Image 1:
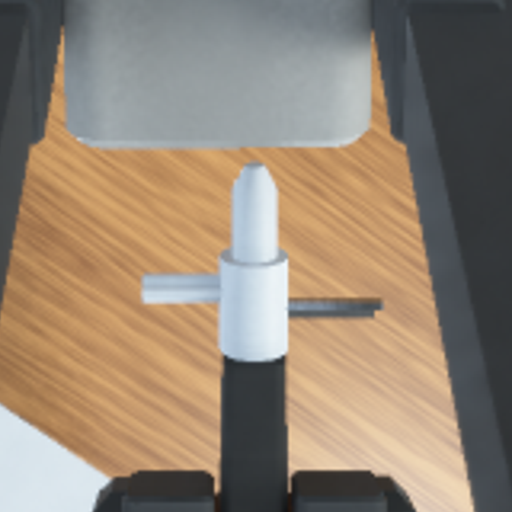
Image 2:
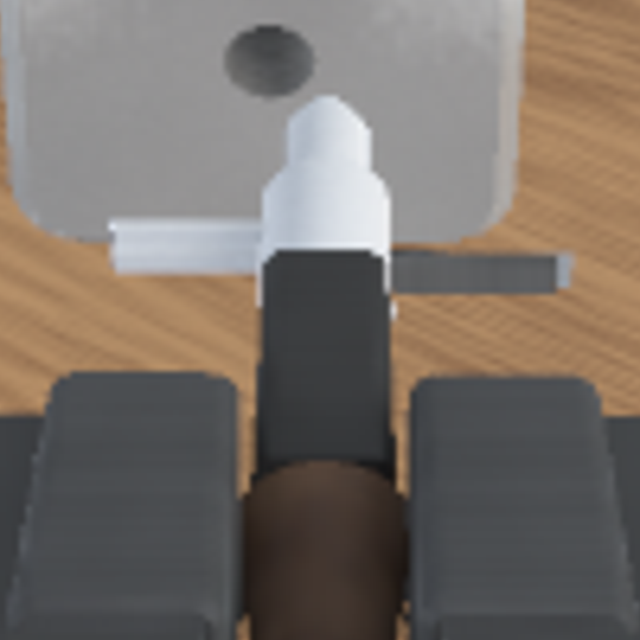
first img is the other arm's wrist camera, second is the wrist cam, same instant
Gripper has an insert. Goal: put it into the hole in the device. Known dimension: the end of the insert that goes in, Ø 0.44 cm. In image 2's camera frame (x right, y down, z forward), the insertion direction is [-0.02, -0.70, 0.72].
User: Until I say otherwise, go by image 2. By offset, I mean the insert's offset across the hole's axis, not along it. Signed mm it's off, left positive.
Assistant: -3 mm

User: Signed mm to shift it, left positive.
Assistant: 3 mm

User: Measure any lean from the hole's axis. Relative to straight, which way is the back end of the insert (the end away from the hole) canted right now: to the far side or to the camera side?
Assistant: Camera side

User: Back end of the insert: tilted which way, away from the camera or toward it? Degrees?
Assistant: Toward the camera, 5°
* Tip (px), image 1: [254, 164]
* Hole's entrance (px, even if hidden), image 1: [222, 123]
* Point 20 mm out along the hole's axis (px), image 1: [222, 312]
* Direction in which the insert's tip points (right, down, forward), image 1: [0.00, -0.99, -0.16]
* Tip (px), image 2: [326, 110]
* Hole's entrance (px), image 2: [269, 62]
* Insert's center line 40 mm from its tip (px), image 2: [323, 601]
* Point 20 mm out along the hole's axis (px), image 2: [265, 304]
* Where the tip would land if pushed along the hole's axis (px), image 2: [326, 61]
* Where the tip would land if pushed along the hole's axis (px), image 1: [254, 123]
